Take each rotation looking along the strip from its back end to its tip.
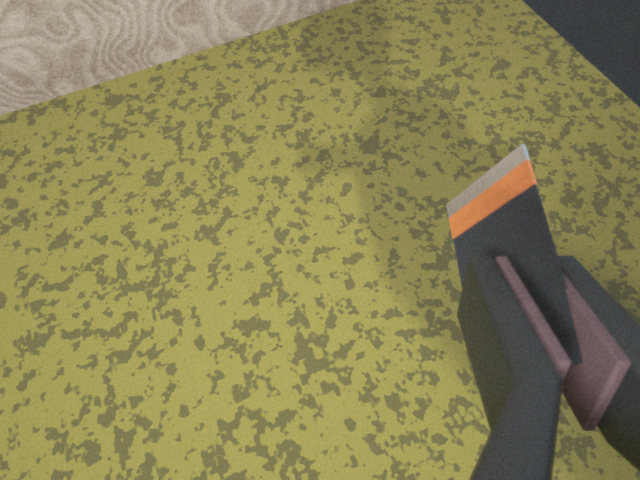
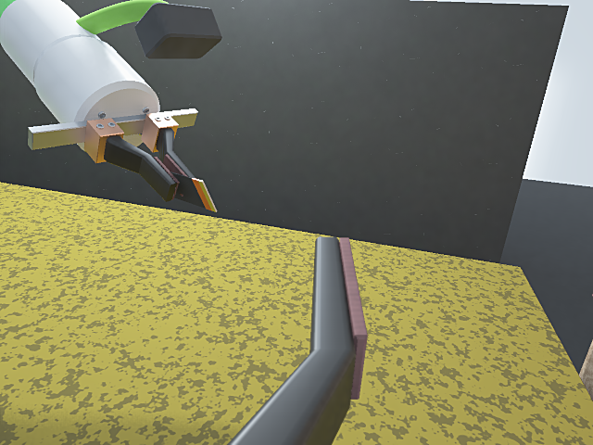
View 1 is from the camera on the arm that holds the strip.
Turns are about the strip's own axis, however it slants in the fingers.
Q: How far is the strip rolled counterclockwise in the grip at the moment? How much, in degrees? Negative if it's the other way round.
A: -23.0
